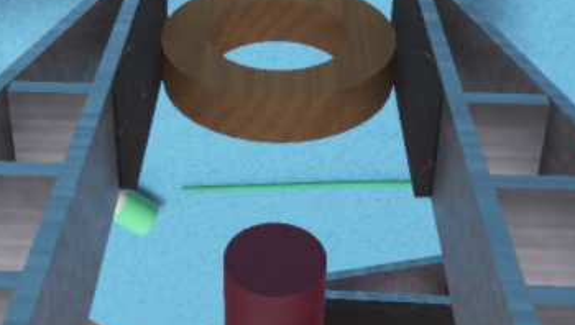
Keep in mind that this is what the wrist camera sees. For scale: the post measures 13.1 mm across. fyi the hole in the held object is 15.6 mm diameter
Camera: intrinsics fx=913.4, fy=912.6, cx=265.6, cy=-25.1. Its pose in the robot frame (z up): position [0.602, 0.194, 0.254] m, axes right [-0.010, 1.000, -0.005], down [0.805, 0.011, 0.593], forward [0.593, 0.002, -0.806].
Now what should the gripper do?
It's lined up and straight, so slide it straight on.
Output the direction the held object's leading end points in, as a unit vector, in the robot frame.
[0.98, 0.00, 0.18]
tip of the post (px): (275, 257)
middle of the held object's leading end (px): (277, 76)
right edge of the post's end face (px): (327, 259)
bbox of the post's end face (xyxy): [223, 222, 326, 296]
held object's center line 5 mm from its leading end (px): (278, 37)
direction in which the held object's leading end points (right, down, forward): [-0.01, 0.90, 0.44]
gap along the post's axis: 27.0 mm
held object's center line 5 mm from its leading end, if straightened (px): (278, 37)
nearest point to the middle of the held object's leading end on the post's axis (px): (278, 76)
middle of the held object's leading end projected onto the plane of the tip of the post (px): (274, 257)
